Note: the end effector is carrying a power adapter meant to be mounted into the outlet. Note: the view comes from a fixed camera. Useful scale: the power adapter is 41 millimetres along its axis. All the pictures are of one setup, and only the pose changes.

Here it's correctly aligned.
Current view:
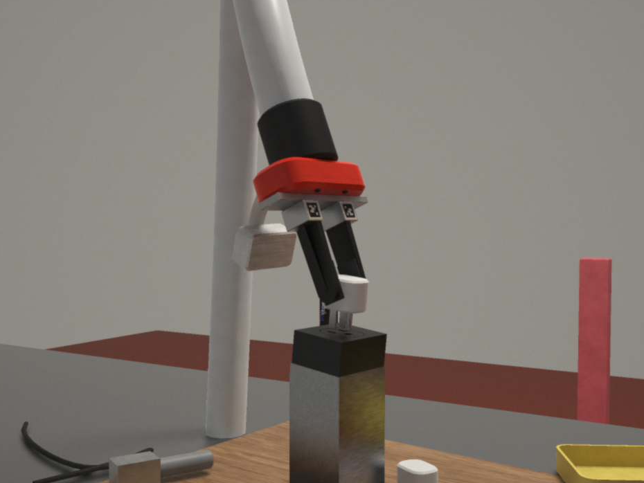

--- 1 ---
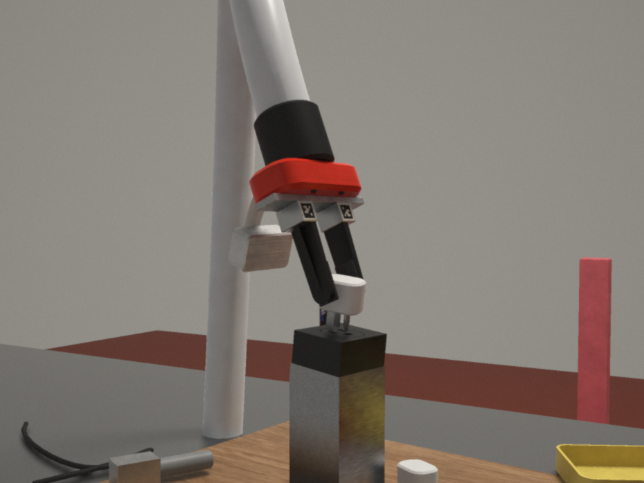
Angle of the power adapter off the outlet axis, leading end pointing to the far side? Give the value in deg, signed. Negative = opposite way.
5

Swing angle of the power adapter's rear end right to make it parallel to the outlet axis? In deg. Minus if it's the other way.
-1

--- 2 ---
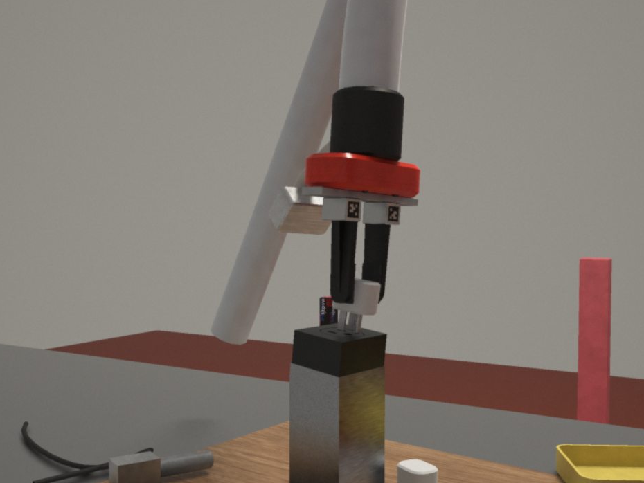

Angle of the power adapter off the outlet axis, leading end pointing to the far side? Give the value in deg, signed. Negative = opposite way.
-4

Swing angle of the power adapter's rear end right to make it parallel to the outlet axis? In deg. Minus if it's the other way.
-4

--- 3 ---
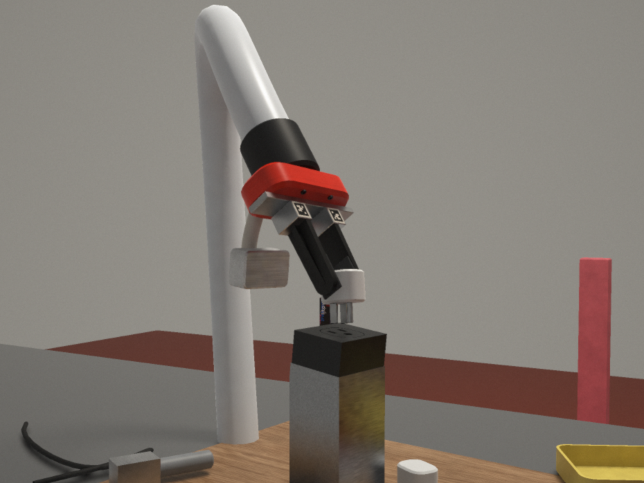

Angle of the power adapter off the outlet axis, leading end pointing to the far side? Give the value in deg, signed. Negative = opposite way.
-13

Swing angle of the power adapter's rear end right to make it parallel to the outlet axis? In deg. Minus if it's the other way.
8

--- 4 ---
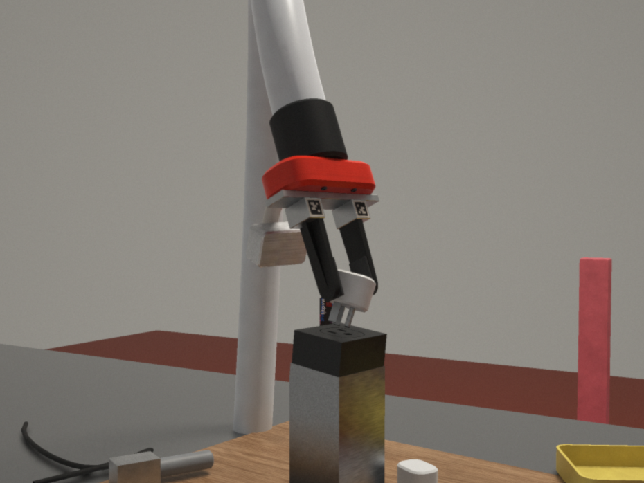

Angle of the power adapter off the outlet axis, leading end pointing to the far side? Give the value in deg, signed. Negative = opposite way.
-17

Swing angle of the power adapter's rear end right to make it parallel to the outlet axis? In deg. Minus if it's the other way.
-13

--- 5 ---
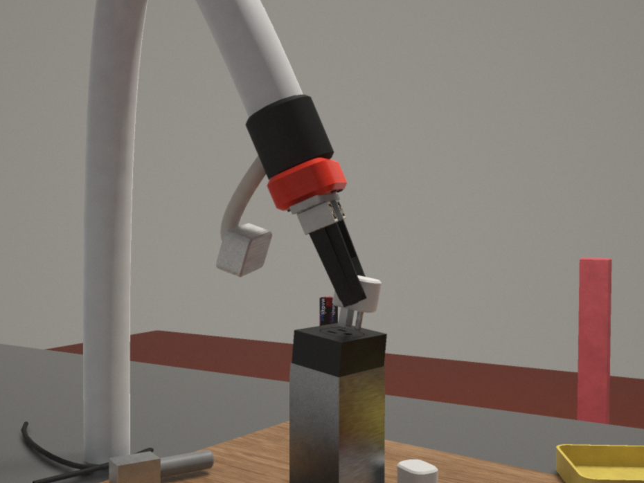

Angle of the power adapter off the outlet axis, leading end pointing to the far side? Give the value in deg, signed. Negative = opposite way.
-3

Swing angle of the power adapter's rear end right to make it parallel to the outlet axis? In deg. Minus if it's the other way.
-5

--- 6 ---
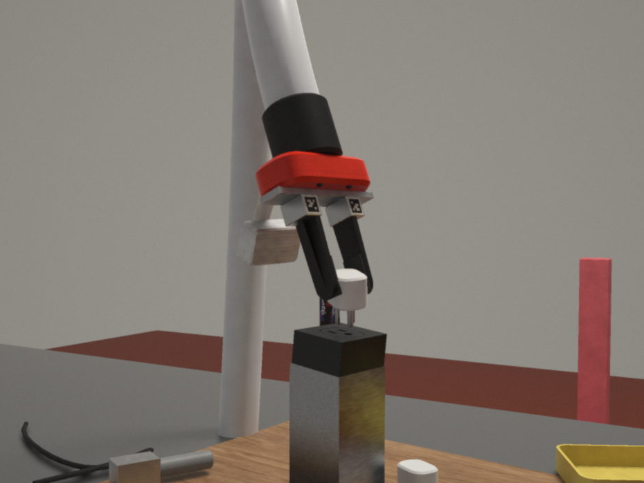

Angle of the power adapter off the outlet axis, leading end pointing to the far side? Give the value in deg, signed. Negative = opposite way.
7

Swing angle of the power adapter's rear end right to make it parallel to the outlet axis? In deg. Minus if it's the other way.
5
